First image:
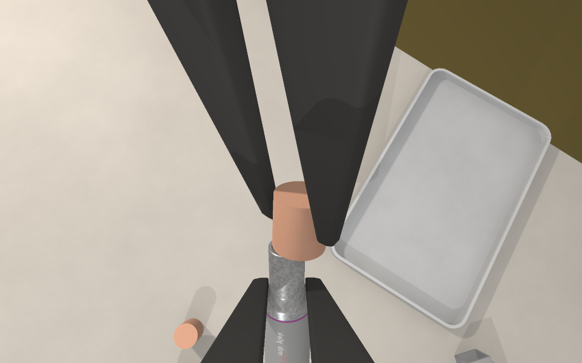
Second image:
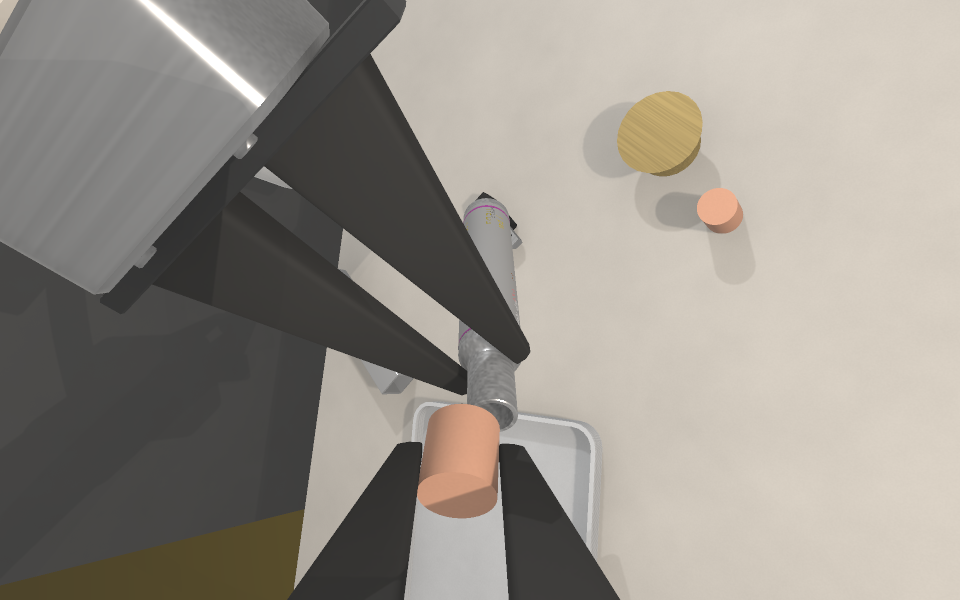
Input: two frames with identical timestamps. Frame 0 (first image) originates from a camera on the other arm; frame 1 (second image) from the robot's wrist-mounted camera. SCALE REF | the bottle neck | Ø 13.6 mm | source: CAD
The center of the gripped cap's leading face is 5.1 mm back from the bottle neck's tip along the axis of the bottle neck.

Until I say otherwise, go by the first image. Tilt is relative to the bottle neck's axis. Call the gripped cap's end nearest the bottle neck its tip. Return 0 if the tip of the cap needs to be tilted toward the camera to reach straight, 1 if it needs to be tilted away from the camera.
0
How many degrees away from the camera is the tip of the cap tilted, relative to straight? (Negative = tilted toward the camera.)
2°
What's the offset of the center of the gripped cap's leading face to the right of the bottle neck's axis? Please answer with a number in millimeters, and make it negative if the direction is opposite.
4.2
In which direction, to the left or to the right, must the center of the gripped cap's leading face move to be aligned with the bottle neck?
Left
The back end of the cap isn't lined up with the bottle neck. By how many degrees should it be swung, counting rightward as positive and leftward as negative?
-3°
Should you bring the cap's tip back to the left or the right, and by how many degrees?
The right, 3°
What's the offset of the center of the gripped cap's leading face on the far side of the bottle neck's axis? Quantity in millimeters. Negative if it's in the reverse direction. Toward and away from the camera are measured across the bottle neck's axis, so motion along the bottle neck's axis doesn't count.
-6.5
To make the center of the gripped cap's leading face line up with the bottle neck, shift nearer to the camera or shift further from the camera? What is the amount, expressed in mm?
Further, 6.5 mm
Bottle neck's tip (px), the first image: (286, 245)
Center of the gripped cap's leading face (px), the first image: (298, 244)
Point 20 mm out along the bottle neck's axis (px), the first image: (286, 196)
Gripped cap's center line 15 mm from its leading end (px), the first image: (301, 206)
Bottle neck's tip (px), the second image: (492, 417)
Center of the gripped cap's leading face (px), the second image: (463, 427)
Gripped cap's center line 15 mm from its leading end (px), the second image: (458, 478)
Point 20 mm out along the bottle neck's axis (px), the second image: (494, 484)
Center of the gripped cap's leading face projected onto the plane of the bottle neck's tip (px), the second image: (464, 411)
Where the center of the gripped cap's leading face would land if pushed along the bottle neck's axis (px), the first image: (298, 256)
